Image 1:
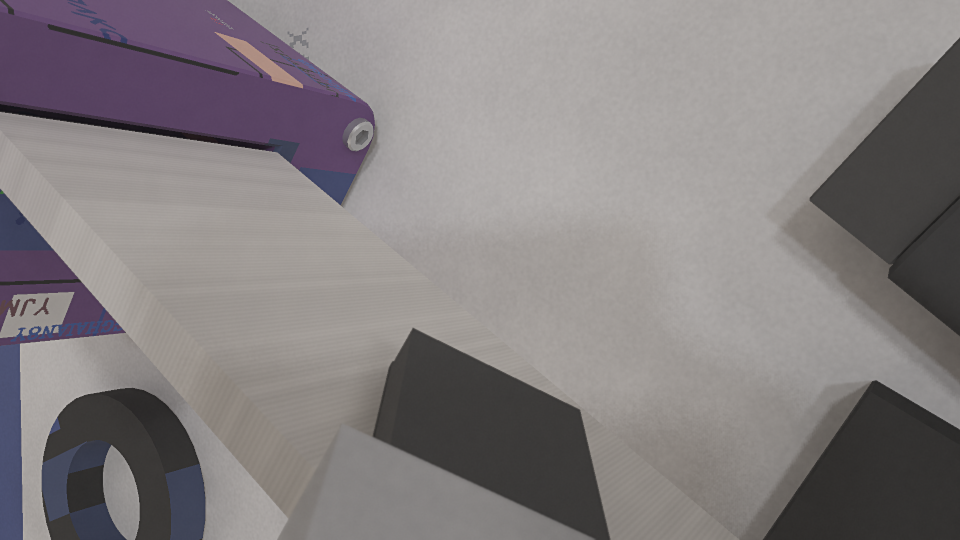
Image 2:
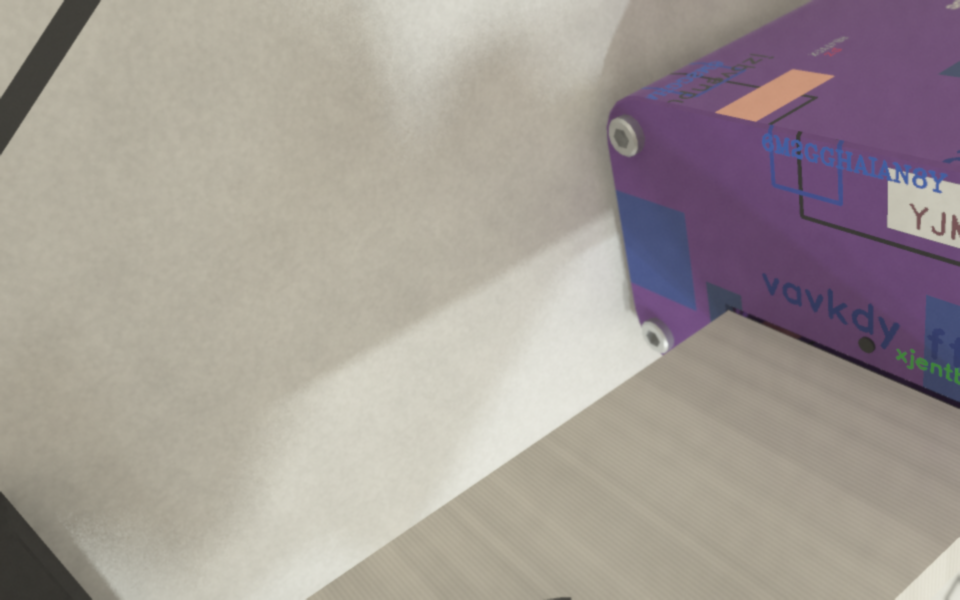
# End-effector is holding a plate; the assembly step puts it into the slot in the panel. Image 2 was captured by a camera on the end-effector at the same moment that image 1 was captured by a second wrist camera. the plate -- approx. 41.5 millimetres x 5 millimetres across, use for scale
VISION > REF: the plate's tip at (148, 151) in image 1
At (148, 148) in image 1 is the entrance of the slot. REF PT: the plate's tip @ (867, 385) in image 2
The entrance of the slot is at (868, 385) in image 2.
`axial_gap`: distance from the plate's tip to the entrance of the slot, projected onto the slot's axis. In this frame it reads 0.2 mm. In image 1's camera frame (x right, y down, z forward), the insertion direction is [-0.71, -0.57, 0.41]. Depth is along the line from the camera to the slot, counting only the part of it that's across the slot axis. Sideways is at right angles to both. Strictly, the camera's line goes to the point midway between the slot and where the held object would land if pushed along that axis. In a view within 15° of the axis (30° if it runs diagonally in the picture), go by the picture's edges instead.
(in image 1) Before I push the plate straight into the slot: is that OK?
Yes. It's lined up and straight, so push it straight in.
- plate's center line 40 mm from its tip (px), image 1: (351, 341)
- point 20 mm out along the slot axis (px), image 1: (240, 235)
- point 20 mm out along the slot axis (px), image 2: (753, 477)
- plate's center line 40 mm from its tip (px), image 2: (617, 584)
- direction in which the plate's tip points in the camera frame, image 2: [0.79, -0.47, 0.39]
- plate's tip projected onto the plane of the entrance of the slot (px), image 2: (868, 384)
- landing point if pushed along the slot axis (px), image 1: (147, 150)
